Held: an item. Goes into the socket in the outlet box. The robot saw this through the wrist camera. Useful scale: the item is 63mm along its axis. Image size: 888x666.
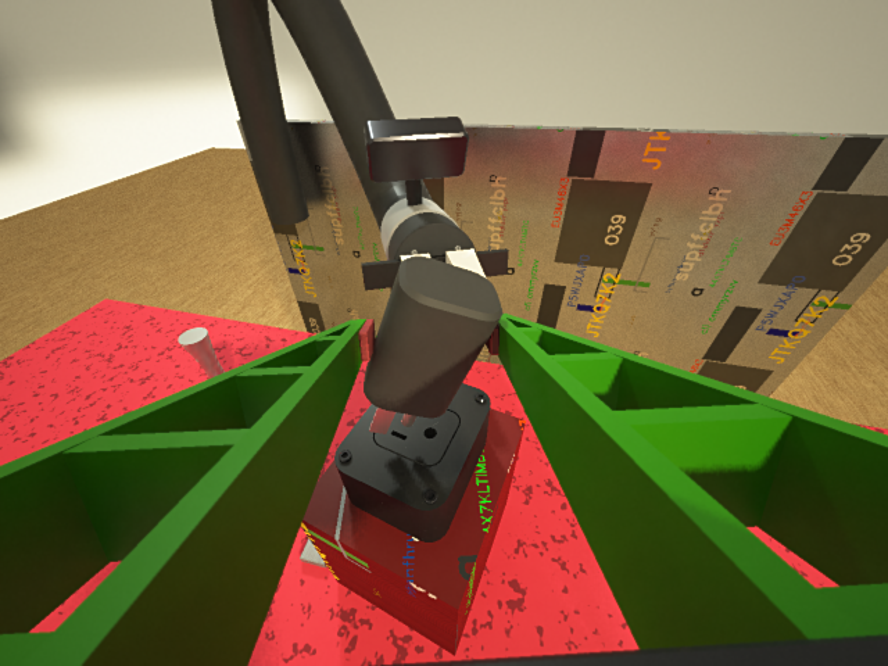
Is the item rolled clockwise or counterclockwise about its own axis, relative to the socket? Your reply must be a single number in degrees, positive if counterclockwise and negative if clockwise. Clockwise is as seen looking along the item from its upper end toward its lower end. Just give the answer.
+28
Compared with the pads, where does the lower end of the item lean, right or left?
Left
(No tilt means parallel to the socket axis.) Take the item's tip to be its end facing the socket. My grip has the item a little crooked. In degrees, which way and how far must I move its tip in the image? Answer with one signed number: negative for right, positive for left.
-21°
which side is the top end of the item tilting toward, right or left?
right
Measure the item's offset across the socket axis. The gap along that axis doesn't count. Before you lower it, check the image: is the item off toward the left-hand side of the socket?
Yes
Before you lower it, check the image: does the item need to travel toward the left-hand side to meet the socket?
No
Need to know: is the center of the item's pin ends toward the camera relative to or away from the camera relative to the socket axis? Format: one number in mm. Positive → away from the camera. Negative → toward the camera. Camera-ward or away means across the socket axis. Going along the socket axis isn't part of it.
-3
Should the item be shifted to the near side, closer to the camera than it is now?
No
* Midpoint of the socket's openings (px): (417, 427)
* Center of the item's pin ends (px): (391, 420)
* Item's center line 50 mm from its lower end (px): (436, 320)
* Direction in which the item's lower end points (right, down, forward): [-0.34, 0.72, 0.60]
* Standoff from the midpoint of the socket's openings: 12 mm
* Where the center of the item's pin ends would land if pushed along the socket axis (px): (394, 437)
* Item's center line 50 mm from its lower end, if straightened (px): (374, 314)
